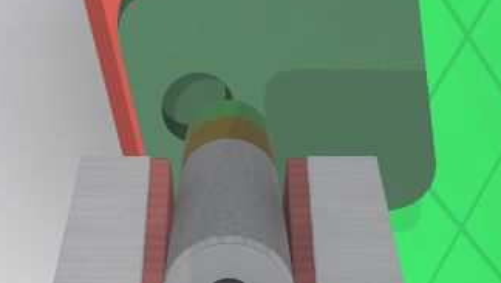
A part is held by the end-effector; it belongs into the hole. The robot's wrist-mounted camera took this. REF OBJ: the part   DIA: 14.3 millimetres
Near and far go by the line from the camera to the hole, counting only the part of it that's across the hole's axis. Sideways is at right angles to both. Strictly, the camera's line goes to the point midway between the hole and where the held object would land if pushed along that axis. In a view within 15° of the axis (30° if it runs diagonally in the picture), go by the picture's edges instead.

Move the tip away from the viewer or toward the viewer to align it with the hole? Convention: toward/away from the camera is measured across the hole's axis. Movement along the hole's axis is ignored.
Away

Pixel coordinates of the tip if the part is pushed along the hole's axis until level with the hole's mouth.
(205, 86)

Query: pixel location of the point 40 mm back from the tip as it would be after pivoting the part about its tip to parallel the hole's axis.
(272, 238)

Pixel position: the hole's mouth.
(198, 108)

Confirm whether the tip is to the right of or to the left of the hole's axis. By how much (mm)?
Right, 3.2 mm

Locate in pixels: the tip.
(228, 140)

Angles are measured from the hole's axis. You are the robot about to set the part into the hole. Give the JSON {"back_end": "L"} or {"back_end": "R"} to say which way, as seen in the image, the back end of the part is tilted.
{"back_end": "L"}

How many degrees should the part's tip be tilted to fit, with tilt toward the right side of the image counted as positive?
-8°

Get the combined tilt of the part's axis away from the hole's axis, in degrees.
8°
